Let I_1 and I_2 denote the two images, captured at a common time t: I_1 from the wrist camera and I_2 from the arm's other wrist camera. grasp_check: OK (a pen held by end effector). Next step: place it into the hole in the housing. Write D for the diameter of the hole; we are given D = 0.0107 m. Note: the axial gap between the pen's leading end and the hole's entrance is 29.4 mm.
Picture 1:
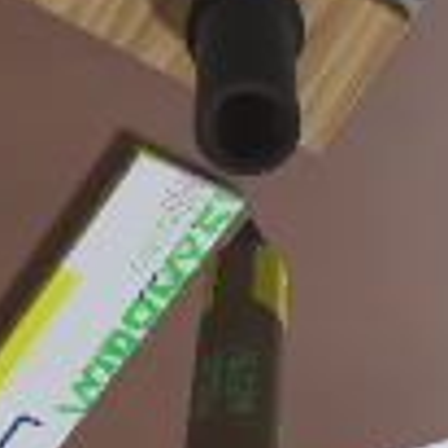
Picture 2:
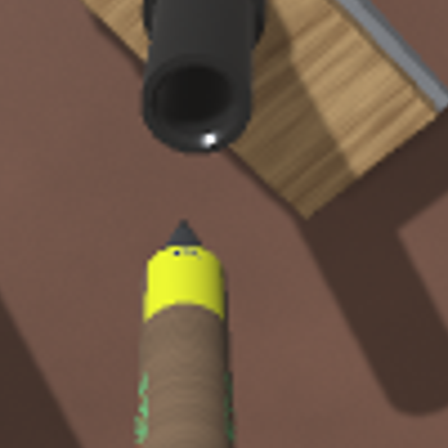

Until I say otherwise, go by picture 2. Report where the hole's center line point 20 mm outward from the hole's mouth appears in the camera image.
(190, 172)
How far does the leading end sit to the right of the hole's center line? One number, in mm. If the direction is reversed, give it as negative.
-0.4
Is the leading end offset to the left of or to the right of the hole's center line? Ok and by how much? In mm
0.4 mm left
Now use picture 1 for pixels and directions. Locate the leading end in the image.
(249, 221)
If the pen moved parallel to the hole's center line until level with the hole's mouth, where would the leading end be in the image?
(247, 115)
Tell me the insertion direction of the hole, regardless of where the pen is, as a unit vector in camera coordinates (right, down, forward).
[0.02, -0.45, 0.90]
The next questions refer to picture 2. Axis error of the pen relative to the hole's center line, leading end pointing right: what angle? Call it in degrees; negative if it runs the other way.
-2.9
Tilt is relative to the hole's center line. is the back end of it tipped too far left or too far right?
right
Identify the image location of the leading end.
(183, 223)
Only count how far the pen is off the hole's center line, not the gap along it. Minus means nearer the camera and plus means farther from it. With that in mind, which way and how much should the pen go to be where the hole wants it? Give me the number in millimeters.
-2.1 mm
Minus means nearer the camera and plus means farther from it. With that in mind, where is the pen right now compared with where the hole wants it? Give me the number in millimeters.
+2.1 mm
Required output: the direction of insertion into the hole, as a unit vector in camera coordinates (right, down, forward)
[0.02, -0.45, 0.90]
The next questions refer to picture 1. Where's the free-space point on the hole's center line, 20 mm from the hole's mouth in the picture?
(249, 198)
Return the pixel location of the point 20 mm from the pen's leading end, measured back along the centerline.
(243, 310)
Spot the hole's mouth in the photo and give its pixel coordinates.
(247, 128)
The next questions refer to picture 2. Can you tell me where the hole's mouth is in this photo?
(196, 104)
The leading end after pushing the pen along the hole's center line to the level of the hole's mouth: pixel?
(192, 118)
